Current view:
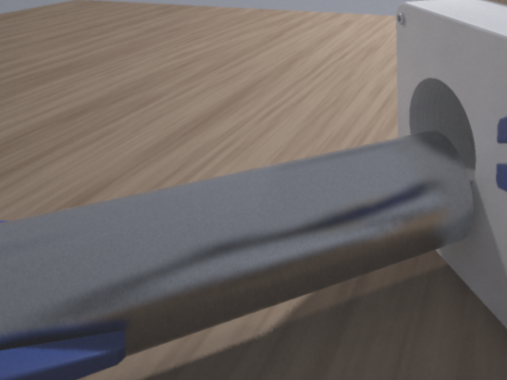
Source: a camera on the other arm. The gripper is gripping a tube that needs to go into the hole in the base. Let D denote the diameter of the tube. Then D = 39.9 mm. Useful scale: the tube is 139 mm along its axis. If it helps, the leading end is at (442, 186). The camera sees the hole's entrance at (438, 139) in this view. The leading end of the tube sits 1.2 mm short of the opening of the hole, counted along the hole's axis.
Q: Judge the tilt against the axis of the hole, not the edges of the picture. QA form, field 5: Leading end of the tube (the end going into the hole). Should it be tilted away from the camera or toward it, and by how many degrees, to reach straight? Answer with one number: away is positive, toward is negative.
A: 2°
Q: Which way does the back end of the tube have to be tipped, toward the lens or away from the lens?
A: Toward the lens
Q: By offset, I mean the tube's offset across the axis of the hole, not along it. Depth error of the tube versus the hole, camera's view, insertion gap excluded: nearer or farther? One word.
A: farther
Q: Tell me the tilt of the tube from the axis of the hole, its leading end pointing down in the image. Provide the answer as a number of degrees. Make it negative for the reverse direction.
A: 2
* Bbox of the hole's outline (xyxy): [409, 78, 475, 199]
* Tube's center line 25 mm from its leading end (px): (375, 204)
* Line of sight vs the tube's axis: 65 degrees
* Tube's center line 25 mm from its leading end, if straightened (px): (377, 206)
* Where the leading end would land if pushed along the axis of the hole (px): (445, 185)
